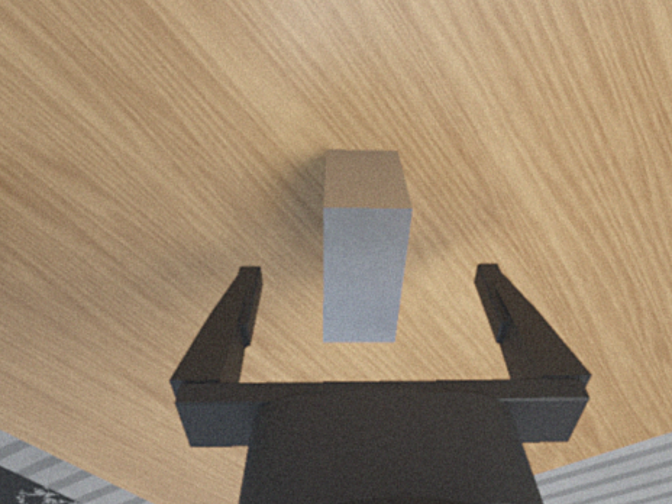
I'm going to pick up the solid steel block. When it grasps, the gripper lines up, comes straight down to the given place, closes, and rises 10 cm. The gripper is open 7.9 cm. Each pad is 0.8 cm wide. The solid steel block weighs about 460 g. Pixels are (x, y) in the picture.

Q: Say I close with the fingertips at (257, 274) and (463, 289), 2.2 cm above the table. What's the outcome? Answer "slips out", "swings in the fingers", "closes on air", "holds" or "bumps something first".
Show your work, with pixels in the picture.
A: Way in: clear.
The fingers overlap it by 1.5 cm from their tips.
Width at the pads: 2.7 cm
Once gripped, the pads press on it about 5° from head-on.
Weight: about 460 g
Center of mass: (360, 245), 1.5 cm horizontally from the middle of where it's gripped
The pads can hold that.
Answer: holds
